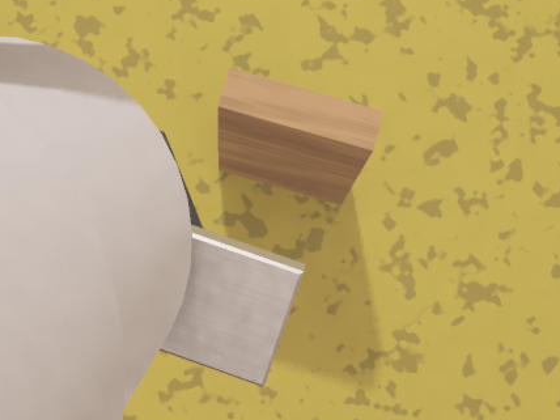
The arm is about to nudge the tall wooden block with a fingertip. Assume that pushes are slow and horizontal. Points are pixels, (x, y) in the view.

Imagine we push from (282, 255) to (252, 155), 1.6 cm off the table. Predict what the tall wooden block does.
It slides, and turns clockwise by about 25° (seen from above).
